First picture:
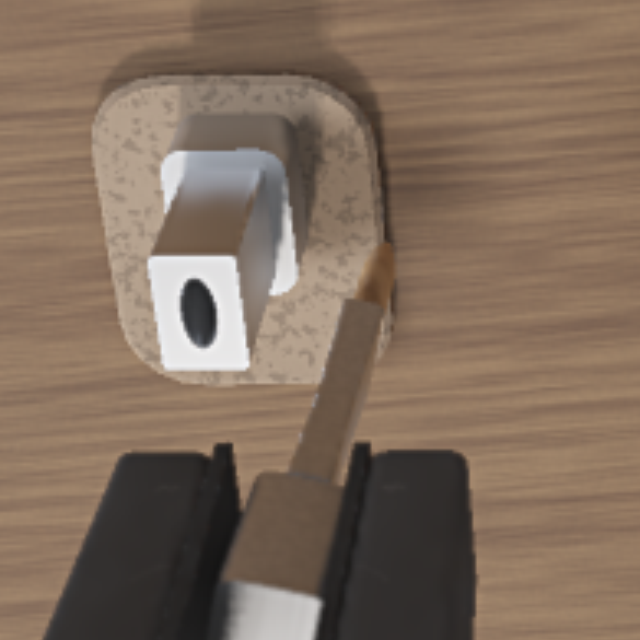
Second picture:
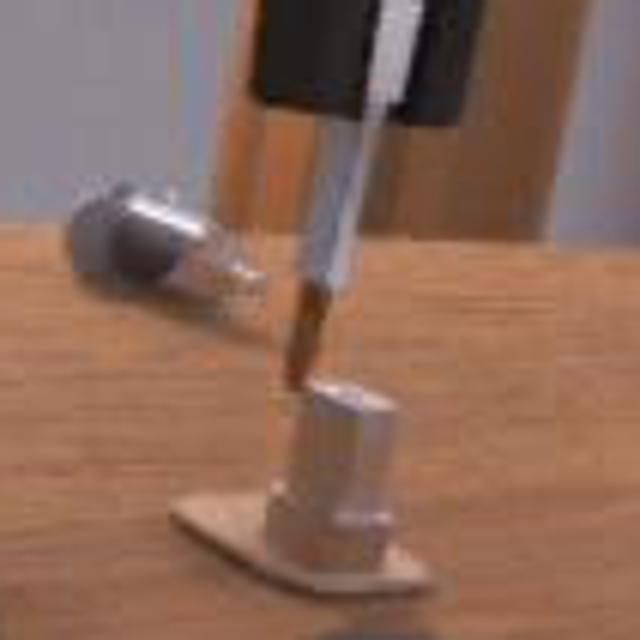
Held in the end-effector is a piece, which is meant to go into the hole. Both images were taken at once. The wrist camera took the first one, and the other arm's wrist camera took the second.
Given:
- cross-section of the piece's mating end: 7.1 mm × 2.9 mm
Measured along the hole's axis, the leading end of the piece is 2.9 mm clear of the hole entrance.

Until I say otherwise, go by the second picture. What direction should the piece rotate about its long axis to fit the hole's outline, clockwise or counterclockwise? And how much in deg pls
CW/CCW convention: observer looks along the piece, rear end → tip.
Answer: 14° counterclockwise
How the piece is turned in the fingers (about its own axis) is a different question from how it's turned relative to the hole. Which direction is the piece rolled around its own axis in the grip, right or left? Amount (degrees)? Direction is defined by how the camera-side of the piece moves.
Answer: 14° left
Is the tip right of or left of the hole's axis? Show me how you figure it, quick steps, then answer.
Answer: Tip at (292, 390), hole at (350, 395)
Gap along the axis ≈ 2.9 mm
Pushed straight in, it lands at (288, 412)
Its miss has a component of 58.2 px left
Scale that way ≈ 7.65 px/mm
Offset = 58.2 / 7.65 = 7.6 mm
Final answer: Left
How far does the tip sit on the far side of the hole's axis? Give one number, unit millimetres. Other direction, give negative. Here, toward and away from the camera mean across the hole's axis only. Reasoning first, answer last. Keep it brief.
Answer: The second picture: tip at (292, 390), hole at (350, 395)
The first picture: tip at (384, 258), hole at (198, 313)
Let g be the gap along the axis, d the offset away from the second picture's camera, and s the offset to the right in the second picture
s ≈ -7.6 mm
In the second picture it looks -0.9 mm out along the axis: 0.98 g + 0.21 d = -0.9
In the first picture it looks -9.4 mm out along the axis: 0.57 g + 0.77 d - 0.3 s = -9.4
Solving: g = 2.8 mm, d = -17.2 mm
Final answer: -17.2
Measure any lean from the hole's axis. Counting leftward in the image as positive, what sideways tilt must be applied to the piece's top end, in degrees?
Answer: 2°
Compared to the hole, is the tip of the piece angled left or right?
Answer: Left.
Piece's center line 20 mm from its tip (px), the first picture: (343, 386)
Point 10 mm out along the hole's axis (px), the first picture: (177, 377)
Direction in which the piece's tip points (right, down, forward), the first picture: [0.05, -0.49, 0.87]
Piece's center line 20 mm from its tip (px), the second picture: (326, 240)
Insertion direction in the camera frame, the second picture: [-0.14, 0.98, 0.17]
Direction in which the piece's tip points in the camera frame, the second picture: [-0.18, 0.97, 0.17]
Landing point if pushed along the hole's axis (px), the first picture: (387, 241)
